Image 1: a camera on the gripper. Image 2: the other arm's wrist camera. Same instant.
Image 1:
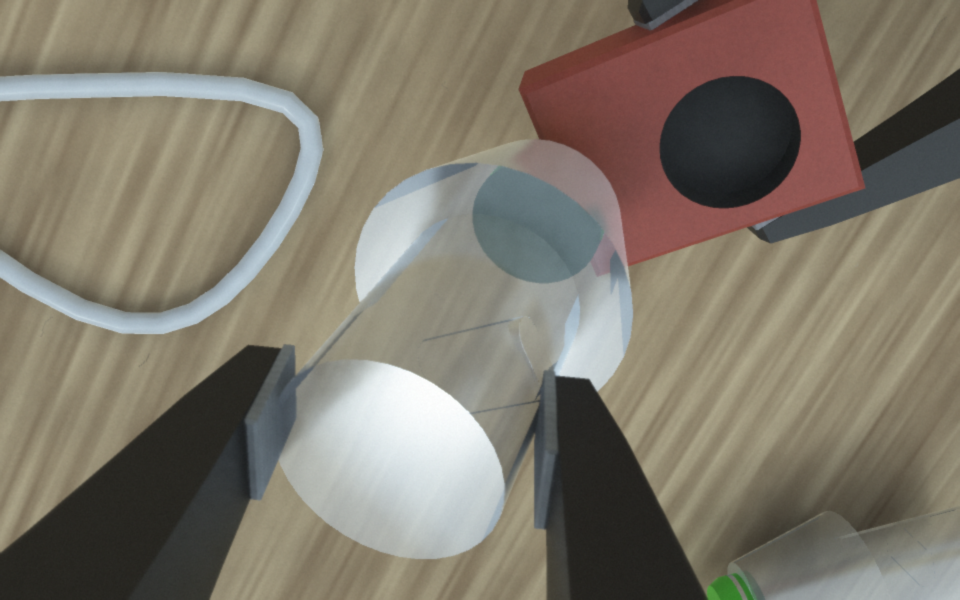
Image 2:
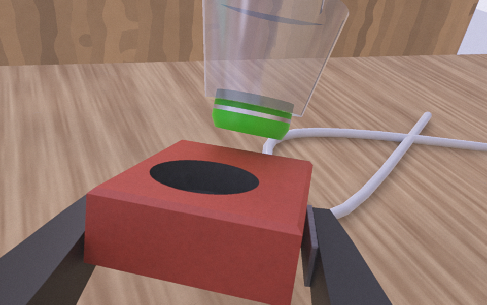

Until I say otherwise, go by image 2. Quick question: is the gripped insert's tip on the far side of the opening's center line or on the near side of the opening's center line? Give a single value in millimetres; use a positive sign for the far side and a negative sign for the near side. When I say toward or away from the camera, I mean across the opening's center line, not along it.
+33.0

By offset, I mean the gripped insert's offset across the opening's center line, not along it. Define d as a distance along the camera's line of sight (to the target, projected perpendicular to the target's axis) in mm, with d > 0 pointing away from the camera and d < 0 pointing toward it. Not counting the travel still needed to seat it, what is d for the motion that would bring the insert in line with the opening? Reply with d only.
-33.0

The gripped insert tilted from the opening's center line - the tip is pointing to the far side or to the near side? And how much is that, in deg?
Near side, 10°

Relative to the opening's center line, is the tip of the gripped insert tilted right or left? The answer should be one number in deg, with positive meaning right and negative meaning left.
-4

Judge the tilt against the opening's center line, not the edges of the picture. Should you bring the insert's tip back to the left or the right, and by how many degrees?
The right, 4°

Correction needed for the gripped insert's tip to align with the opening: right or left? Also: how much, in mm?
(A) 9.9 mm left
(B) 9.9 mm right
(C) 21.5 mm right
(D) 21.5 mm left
A

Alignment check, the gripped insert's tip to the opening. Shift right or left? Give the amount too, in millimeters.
Left, 9.9 mm
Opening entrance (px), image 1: (729, 144)
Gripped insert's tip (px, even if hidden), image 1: (549, 201)
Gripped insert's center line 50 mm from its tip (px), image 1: (466, 334)
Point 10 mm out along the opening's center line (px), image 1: (736, 162)
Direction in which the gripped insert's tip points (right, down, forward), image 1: [0.31, -0.48, 0.82]
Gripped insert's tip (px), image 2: (248, 133)
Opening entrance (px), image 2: (205, 175)
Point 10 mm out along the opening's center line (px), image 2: (209, 133)
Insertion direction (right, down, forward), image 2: [-0.13, 0.96, 0.24]
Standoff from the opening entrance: 4.7 mm
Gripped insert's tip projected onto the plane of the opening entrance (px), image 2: (246, 148)
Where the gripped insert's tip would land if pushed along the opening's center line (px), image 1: (551, 192)

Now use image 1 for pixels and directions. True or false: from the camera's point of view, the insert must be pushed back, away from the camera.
False
